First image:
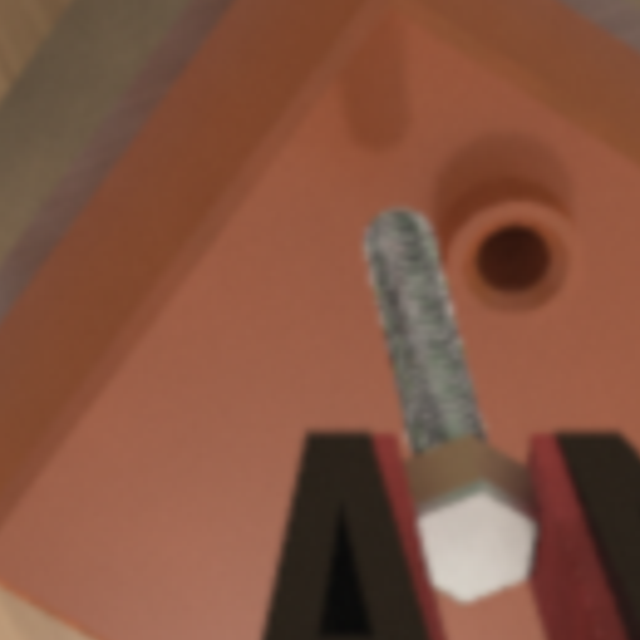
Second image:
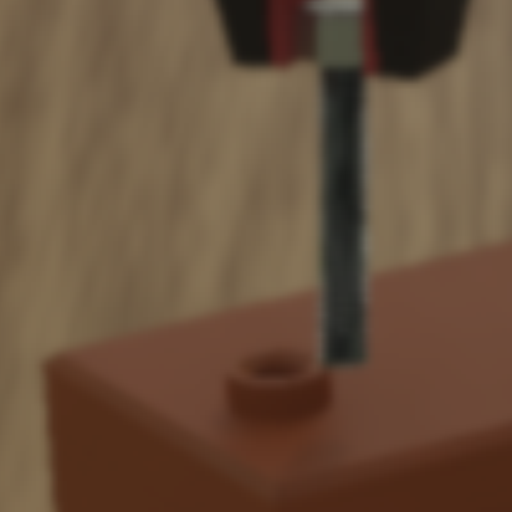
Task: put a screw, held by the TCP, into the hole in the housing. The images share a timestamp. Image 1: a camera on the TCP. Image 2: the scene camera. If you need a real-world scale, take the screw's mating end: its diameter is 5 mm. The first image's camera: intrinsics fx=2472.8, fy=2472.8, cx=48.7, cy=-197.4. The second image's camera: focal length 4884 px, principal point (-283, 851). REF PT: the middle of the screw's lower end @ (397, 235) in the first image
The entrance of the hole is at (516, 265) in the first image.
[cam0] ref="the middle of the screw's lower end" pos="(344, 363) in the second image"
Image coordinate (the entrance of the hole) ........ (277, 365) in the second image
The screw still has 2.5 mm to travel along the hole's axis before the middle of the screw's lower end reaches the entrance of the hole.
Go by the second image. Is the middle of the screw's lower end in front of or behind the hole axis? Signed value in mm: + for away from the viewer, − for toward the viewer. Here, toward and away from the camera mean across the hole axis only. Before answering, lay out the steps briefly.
The second image: tip at (344, 363), hole at (277, 365)
The first image: tip at (397, 235), hole at (516, 265)
Let g be the gap along the axis, d the offset away from the second image's camera, and s the offset to the right in the second image
s ≈ 6.3 mm
In the second image it looks -0.3 mm out along the axis: 0.94 g + 0.34 d = -0.3
In the first image it looks -4.8 mm out along the axis: 0.48 g + 0.87 d + 0.09 s = -4.8
Solving: g = 2.4 mm, d = -7.5 mm
Final answer: -7.5
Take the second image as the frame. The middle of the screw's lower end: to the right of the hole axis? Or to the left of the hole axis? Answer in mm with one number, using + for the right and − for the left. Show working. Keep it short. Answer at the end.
Tip at (344, 363), hole at (277, 365)
Gap along the axis ≈ 2.5 mm
Pushed straight in, it lands at (345, 387)
Its miss has a component of 66.6 px to the right
Scale that way ≈ 10.48 px/mm
Offset = 66.6 / 10.48 = 6.4 mm
Final answer: 6.4
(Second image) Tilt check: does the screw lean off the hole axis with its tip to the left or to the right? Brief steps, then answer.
Tip at (344, 363)
30 mm back along its center line: (343, 50)
If it were straight, that would be at (328, 58)
The difference has a component of 15.1 px to the right
At about 10.88 px/mm, that's 15.1 / 10.88 = 1.4 mm
Its tail end leans asin(1.4 / 30) = 3° that way, so its tip points to the left
Final answer: Left
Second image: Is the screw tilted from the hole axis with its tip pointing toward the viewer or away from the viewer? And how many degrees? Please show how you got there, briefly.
If it were straight, the screw would be seen about 70° from end-on
It's seen about 75° from end-on
Its tail end leans 75 - 70 = 5° away from the viewer, so its tip points toward the viewer
Final answer: Toward, 5 degrees
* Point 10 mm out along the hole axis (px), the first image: (542, 332)
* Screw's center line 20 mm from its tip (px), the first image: (438, 402)
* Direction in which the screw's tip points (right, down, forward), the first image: [0.00, -0.37, 0.93]
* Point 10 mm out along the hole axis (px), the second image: (272, 267)
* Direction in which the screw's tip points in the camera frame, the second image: [0.05, 0.93, 0.35]
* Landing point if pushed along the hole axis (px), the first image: (392, 220)
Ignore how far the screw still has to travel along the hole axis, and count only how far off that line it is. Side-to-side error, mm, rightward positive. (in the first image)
-7.3 mm
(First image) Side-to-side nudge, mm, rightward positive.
7.3 mm
